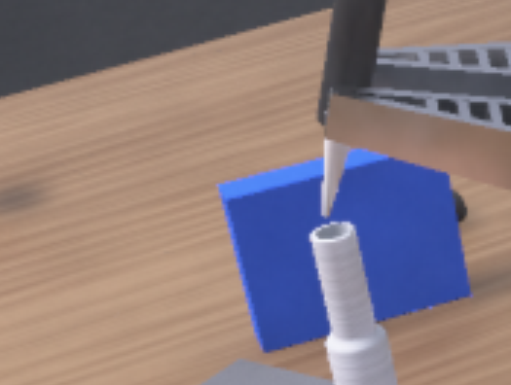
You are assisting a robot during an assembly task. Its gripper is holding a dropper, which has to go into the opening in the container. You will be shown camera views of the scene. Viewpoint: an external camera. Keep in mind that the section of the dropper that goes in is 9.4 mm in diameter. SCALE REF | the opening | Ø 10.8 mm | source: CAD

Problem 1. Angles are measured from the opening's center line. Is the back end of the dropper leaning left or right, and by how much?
Right, 17.9°
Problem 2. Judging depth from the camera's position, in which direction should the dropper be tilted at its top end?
Away from the camera's position
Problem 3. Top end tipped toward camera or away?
toward
